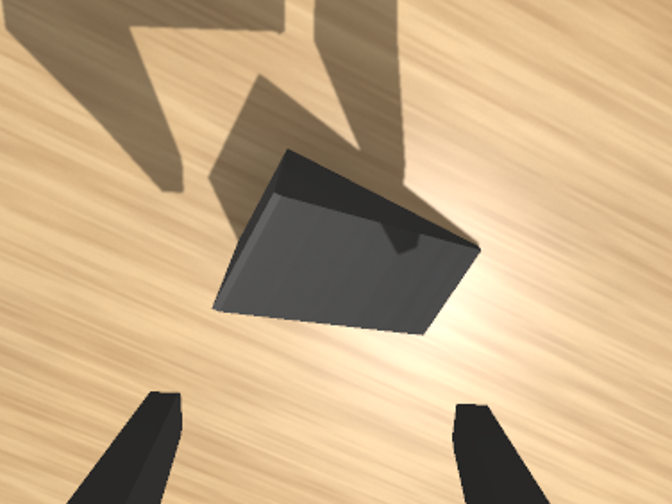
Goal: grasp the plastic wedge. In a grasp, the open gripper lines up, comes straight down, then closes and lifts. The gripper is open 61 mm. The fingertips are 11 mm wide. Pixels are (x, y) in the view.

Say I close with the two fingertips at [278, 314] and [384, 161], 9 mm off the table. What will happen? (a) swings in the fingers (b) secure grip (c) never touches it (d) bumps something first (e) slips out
b
